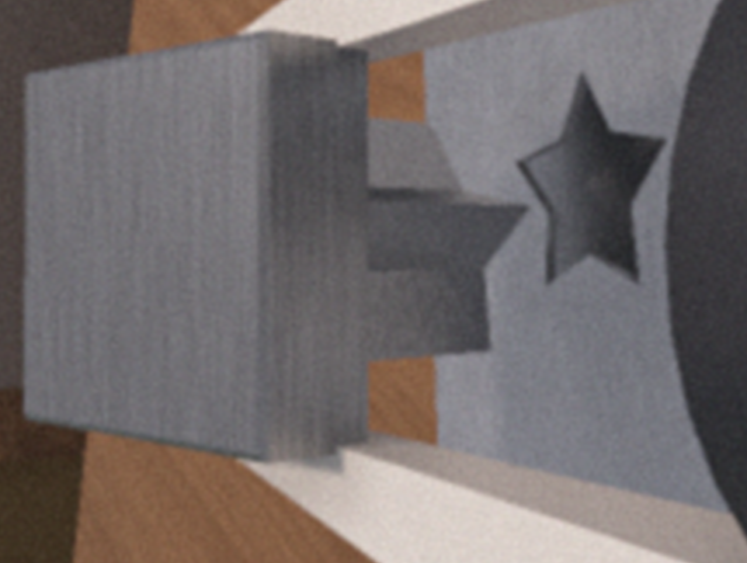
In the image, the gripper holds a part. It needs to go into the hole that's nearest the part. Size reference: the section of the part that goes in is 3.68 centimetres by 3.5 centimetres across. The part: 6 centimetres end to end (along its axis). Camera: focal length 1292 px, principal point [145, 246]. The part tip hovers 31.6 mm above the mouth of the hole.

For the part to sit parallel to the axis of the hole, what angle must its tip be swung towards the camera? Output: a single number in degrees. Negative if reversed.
19
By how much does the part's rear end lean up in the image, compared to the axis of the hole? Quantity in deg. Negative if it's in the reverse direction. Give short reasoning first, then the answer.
Tip at [430, 247]
50 mm back along its center line: [189, 246]
If it were straight, that would be at [130, 254]
The difference has a component of 8.6 px up in the image
At about 7.24 px/mm, that's 8.6 / 7.24 = 1.2 mm
Its rear end leans asin(1.2 / 50) = 1° that way, so its tip points down in the image
So: 1
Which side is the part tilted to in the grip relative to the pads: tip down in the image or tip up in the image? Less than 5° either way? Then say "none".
none
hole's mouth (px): [586, 188]
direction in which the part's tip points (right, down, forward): [0.78, 0.00, 0.63]
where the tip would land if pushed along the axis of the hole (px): [595, 243]
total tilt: 19°
